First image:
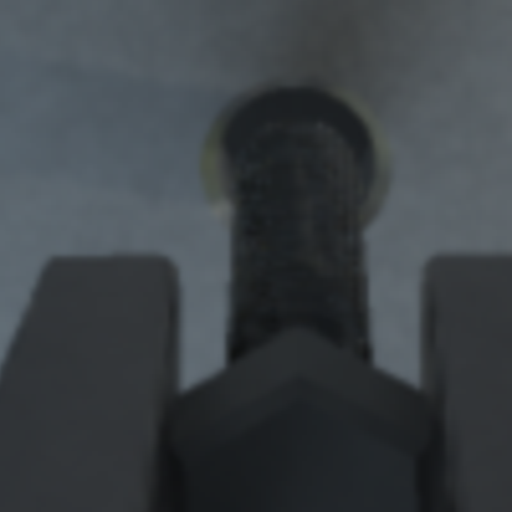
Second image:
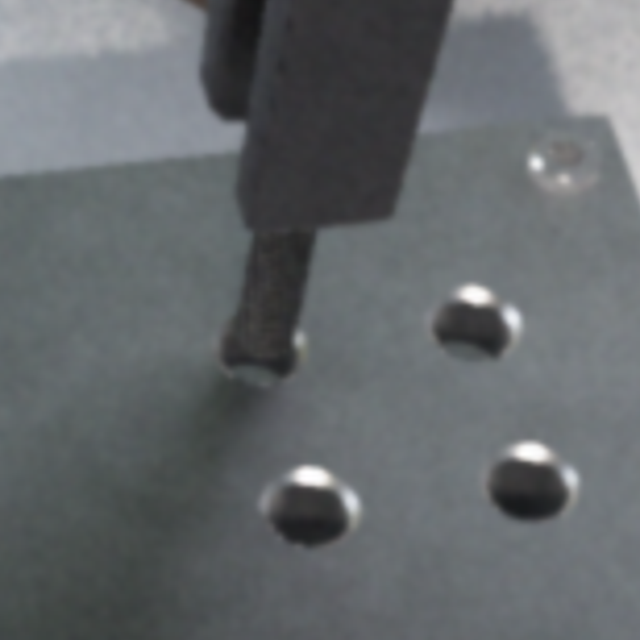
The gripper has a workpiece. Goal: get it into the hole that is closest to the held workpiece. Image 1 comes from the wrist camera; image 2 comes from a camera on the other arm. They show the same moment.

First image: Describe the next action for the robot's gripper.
It's lined up and straight, so slide it straight in.
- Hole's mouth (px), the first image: (296, 167)
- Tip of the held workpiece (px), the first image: (296, 176)
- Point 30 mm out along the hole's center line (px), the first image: (298, 485)
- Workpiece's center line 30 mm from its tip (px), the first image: (301, 502)
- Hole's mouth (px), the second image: (259, 348)
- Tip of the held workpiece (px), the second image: (264, 335)
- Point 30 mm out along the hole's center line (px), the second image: (311, 86)
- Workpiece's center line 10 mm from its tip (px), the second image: (281, 251)
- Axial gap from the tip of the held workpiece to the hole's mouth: 1.6 mm
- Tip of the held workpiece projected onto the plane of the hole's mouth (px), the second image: (261, 348)
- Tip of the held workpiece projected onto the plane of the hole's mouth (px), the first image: (296, 163)
